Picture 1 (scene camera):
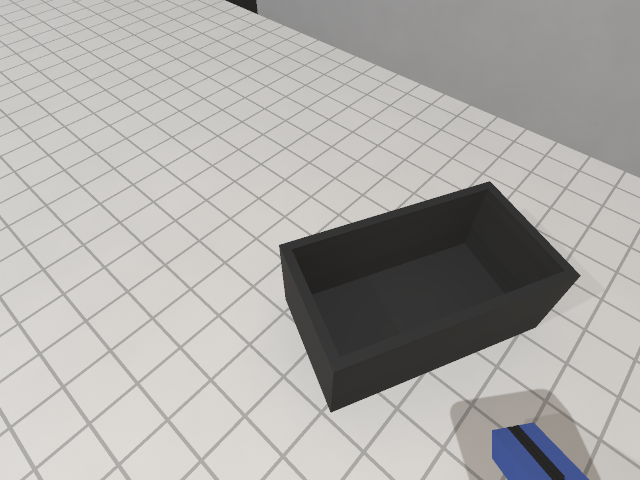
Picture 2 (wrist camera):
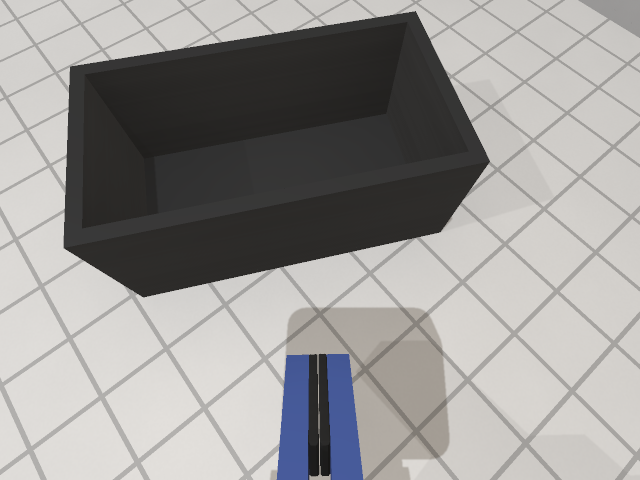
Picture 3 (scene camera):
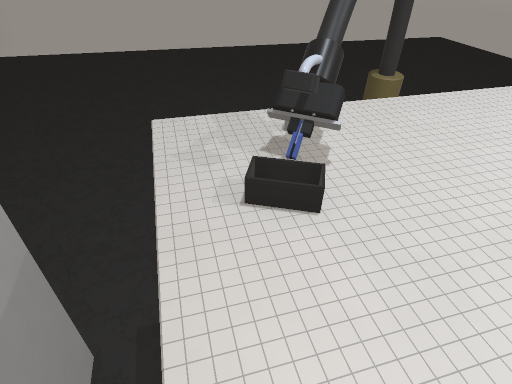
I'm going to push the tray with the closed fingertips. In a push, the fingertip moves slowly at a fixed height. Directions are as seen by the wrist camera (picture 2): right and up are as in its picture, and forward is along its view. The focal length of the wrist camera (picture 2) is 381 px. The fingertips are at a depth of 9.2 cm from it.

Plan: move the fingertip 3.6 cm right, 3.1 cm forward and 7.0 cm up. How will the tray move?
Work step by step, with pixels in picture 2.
The push goes from (318, 369) to (430, 120).
In picture 2, it goes mostly up.
The center of mass is at (276, 166). Projected to the push's height, it's at (274, 153).
The push's line passes right of the center of mass.
Pushing up, right of the center of mass, turns it counterclockwise.
Answer: It slides, and turns counterclockwise by about 30° (seen from above).
